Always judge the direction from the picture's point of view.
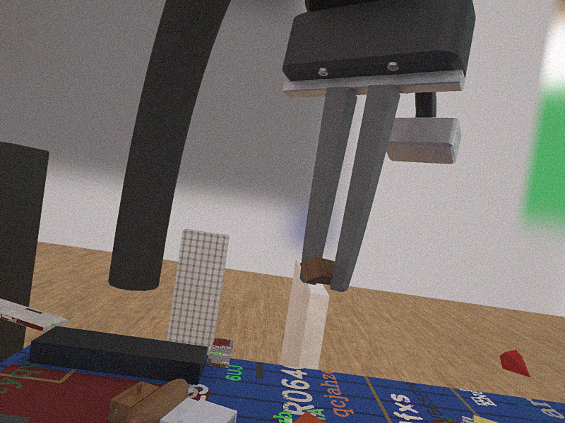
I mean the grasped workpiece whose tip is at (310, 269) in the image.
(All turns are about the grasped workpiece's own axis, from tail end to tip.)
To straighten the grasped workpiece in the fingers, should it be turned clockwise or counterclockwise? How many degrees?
Clockwise, 31°
